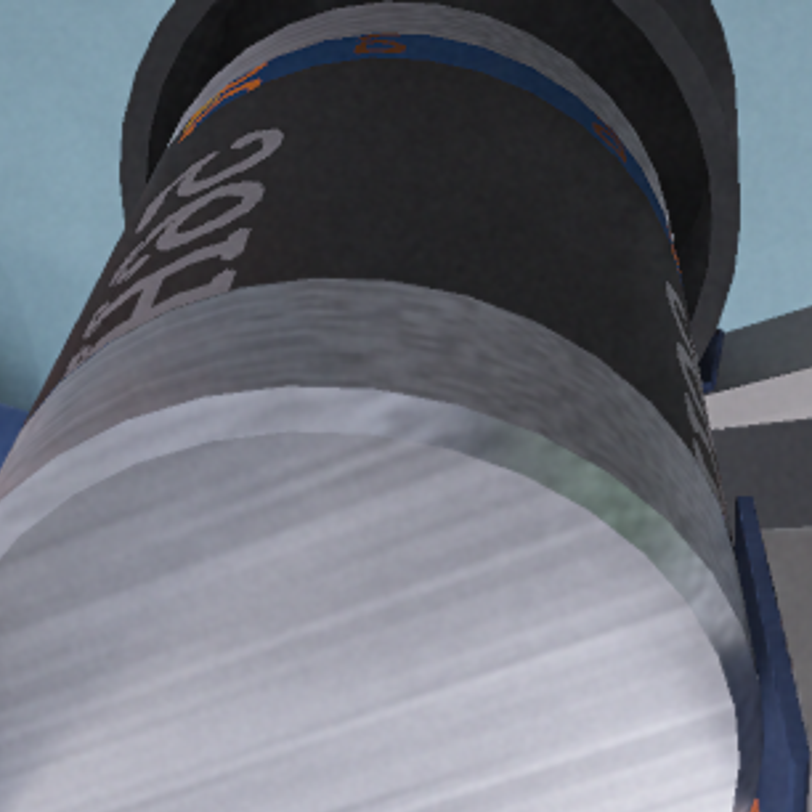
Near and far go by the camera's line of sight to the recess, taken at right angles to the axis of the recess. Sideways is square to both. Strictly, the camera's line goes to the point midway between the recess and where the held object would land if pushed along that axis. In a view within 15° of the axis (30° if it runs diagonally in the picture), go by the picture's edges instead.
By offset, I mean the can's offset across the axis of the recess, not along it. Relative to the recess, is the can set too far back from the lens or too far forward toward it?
Too far back from the lens, 4 mm.

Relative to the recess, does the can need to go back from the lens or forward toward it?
Forward toward the lens, 4 mm.

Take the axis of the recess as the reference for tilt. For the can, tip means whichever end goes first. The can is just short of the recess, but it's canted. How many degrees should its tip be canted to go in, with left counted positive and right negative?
-5°

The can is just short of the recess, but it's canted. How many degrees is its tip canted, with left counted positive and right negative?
+5°

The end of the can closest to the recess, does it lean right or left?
It leans left.
